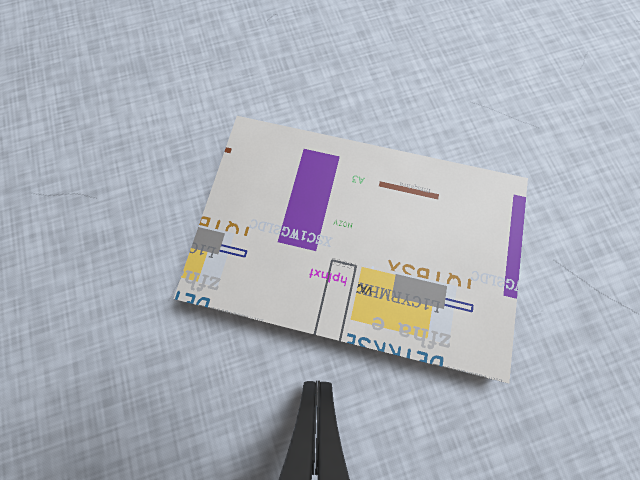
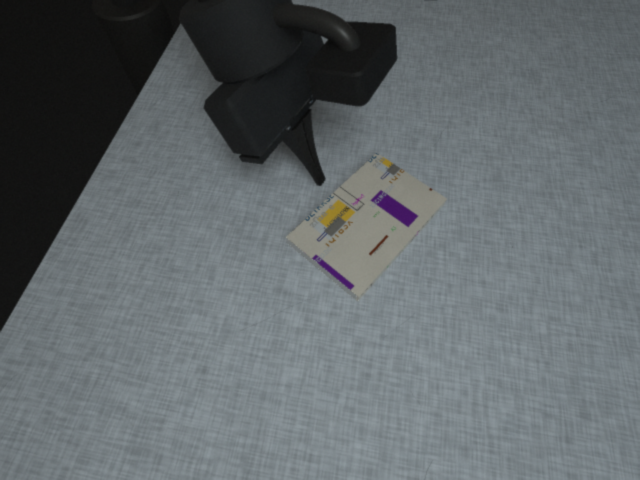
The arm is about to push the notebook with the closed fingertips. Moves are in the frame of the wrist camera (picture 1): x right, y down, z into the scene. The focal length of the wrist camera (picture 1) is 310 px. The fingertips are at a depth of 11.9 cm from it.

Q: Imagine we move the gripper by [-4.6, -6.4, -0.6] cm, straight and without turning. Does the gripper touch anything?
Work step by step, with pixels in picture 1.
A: Path of the gripper's tip: [317, 386] to [191, 218]
Height above the table: 0.7 cm to 2.8 cm
Nothing is in the way.
Answer: No.

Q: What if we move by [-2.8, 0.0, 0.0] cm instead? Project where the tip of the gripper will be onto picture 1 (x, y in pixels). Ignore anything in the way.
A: [243, 386]

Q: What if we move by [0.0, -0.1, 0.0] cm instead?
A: [317, 383]
